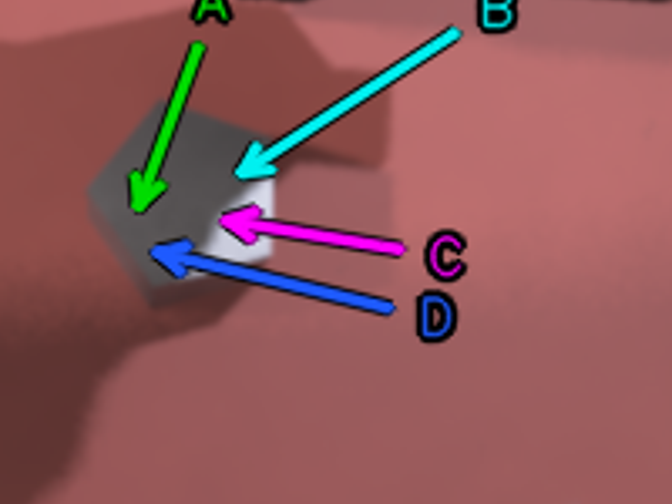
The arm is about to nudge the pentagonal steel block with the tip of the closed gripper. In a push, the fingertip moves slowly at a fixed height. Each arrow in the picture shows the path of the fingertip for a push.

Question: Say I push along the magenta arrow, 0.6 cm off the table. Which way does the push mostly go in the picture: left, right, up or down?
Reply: left

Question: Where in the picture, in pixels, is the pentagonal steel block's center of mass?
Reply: [185, 208]

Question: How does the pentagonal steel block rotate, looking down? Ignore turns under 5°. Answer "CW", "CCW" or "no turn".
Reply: no turn
